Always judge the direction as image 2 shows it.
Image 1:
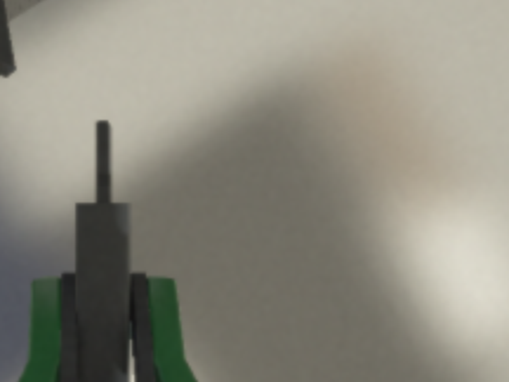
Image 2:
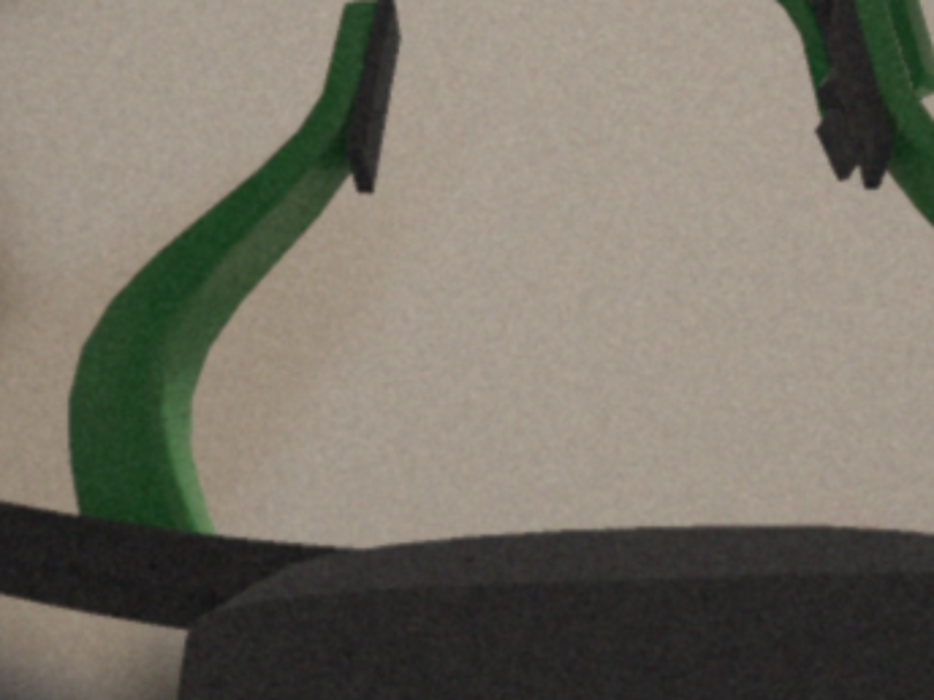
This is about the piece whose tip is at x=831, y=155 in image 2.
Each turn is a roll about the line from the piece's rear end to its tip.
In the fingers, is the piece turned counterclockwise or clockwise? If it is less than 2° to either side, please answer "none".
Clockwise
